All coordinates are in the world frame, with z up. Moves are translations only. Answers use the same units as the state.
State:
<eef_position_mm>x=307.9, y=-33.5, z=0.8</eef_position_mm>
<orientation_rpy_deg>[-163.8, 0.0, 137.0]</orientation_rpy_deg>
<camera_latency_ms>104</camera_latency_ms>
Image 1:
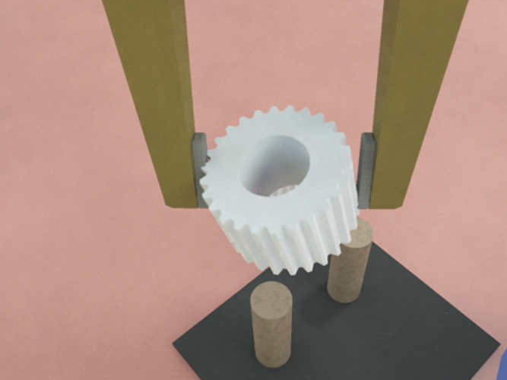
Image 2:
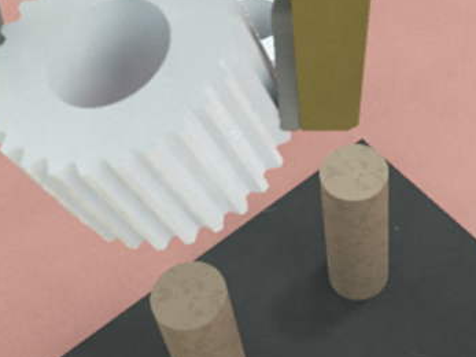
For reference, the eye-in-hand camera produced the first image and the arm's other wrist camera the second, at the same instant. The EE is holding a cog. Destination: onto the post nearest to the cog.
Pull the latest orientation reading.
[-163.8, 0.0, 137.0]

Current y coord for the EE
-33.5

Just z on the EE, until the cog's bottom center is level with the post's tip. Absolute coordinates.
x=307.9, y=-33.5, z=-40.0
